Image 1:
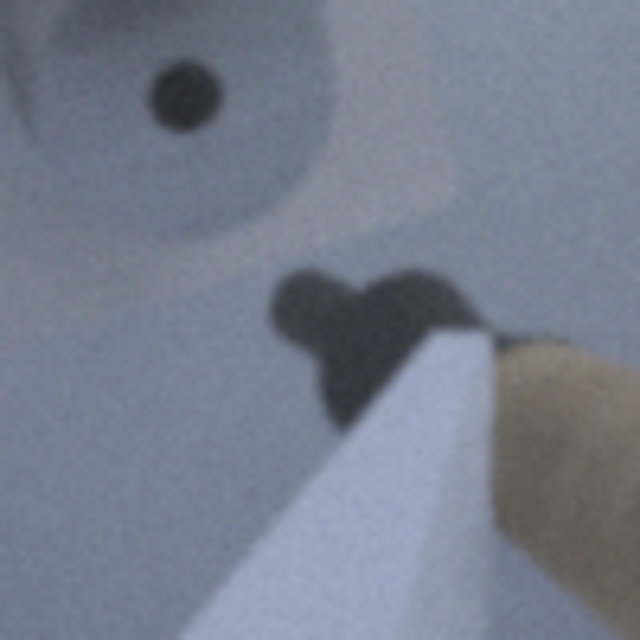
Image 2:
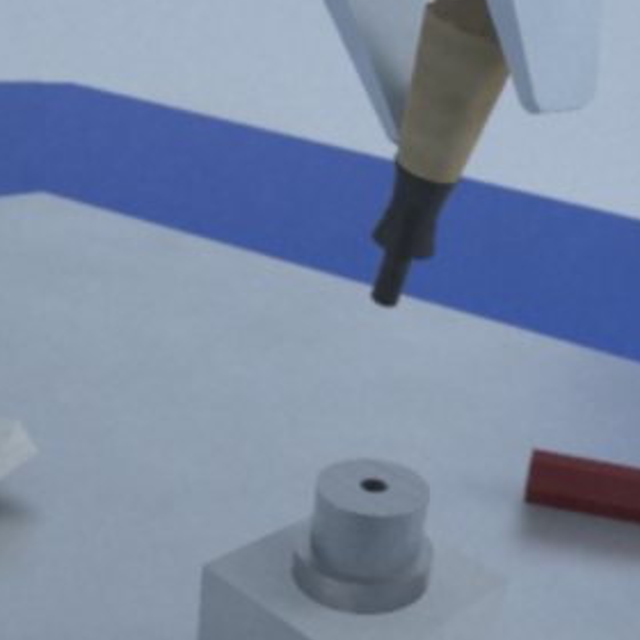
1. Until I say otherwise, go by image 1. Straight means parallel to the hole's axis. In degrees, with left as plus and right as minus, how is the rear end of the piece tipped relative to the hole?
-16°
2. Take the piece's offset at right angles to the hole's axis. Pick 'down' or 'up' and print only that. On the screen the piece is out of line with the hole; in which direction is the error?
down
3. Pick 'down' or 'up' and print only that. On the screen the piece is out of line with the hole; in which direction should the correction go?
up
